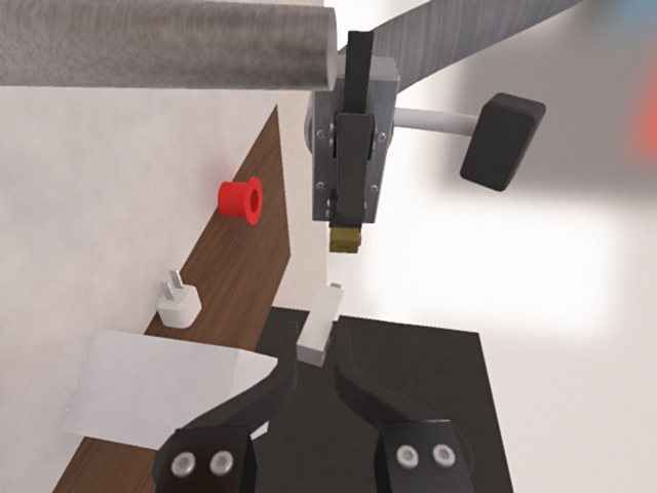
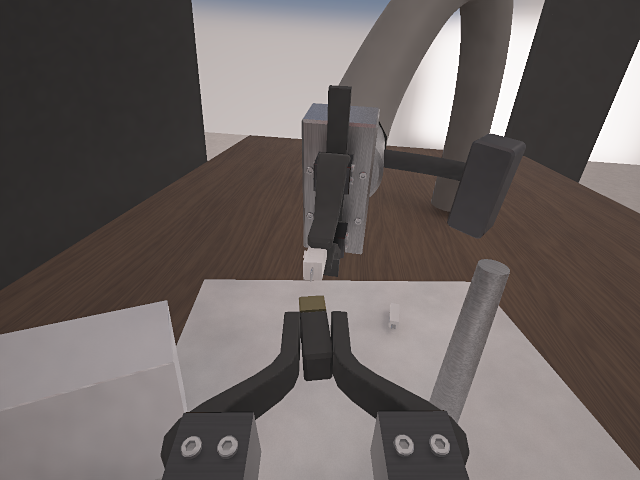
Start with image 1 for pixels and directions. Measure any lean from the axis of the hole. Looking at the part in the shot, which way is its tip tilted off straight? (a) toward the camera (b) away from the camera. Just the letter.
b
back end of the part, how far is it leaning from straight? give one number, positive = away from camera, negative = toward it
-12.8°
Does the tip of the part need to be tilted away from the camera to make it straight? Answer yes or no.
no
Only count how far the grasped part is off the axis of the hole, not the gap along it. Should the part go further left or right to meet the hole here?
right
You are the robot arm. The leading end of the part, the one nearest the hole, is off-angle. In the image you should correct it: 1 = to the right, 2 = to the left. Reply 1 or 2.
2
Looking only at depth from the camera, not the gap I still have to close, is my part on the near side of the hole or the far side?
It's on the near side.
